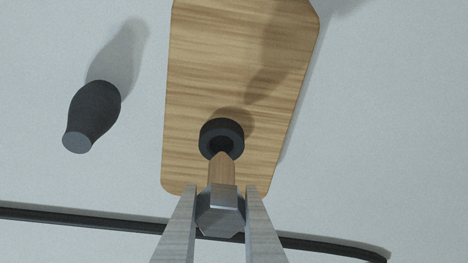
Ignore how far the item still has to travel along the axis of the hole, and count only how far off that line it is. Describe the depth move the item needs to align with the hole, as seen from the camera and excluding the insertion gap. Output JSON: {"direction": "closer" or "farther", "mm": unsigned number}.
{"direction": "farther", "mm": 3.5}

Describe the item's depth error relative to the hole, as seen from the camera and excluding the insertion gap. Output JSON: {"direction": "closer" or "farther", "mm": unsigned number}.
{"direction": "closer", "mm": 3.5}
